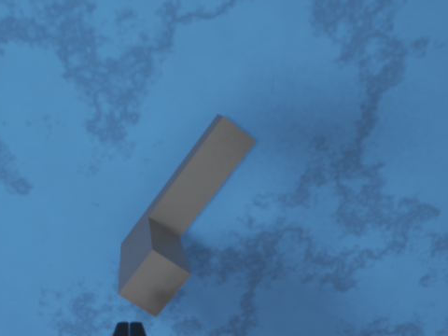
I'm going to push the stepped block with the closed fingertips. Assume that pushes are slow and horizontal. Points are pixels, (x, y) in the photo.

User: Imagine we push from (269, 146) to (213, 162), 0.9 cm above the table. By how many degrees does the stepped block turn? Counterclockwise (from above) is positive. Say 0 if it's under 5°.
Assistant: 15
